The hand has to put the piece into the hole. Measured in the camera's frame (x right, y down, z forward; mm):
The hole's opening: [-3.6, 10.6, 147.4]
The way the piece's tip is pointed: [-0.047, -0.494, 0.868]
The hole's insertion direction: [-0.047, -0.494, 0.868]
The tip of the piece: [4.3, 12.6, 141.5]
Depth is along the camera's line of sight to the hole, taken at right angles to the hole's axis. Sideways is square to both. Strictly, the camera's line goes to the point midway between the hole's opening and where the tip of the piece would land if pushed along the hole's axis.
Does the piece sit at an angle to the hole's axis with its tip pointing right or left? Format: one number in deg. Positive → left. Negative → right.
0
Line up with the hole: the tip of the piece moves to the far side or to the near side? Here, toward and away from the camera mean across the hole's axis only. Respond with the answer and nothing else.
far side
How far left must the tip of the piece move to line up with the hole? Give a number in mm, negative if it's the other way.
7.7
